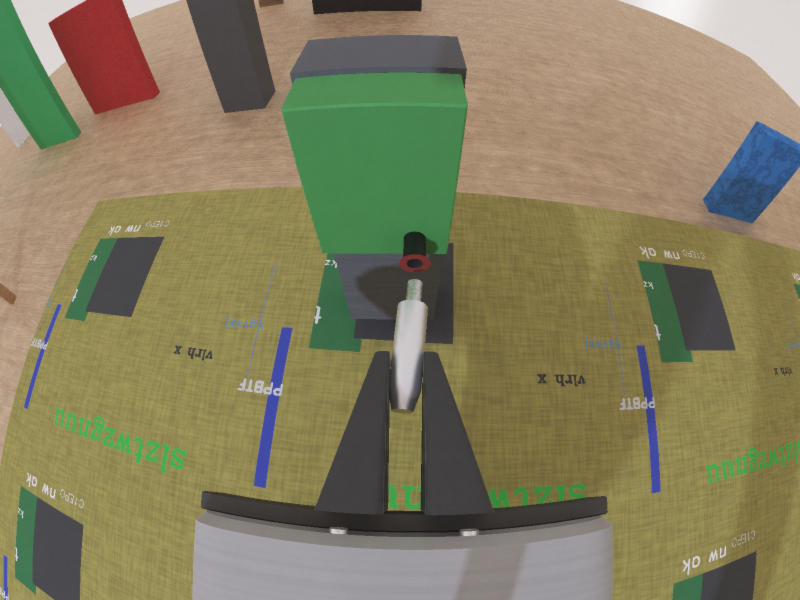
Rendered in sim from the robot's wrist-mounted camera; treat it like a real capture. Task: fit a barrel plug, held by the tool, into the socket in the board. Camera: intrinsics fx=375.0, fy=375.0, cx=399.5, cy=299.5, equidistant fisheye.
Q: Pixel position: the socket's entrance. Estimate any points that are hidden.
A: [414, 263]
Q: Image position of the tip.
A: [415, 281]
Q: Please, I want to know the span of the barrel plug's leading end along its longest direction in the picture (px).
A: 10 px
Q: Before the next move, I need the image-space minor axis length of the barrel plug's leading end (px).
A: 5 px
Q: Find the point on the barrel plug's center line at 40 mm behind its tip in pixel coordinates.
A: [404, 384]
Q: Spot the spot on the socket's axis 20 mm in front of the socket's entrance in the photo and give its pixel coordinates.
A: [414, 310]
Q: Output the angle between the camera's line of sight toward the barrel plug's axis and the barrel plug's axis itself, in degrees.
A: 58°
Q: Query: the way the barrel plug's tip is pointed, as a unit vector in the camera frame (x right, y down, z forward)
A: [0.10, -0.87, 0.48]
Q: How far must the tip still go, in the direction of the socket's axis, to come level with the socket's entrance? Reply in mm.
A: 6.1 mm
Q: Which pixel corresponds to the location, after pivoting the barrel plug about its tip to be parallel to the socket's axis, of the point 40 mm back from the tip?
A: [415, 385]
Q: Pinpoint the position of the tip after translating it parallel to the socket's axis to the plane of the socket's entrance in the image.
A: [415, 267]
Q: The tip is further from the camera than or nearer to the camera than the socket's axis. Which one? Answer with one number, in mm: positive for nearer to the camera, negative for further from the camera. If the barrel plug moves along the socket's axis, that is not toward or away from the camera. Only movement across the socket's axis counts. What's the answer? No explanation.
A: -2.9
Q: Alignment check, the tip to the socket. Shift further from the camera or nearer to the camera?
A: nearer
